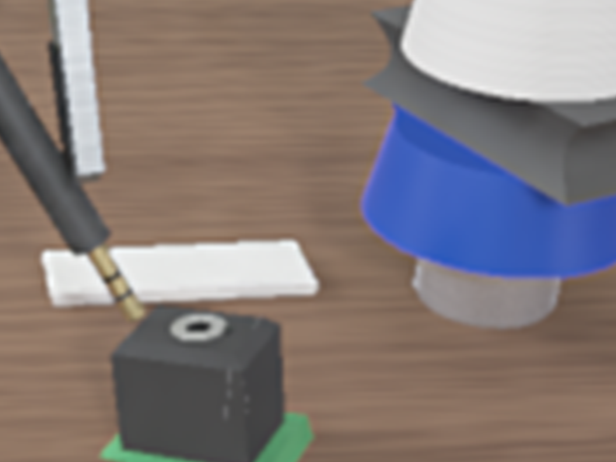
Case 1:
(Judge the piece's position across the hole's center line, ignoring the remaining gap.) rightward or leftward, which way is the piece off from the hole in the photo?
leftward
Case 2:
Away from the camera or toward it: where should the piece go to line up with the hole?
Toward it
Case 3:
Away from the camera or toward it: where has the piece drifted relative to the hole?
Away from it
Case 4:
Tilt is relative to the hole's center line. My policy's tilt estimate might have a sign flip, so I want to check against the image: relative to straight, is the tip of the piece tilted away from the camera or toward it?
The tip is tilted toward the camera.
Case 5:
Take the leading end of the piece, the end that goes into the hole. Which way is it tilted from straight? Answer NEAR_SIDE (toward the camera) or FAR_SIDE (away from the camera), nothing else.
NEAR_SIDE
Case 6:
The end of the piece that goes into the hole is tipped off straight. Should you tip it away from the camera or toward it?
away
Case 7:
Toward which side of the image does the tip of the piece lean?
Right
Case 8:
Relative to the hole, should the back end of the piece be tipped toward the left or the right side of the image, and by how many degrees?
Toward the right side, 24.6 degrees
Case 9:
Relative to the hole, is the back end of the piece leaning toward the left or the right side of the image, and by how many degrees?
Toward the left side, 24.6 degrees
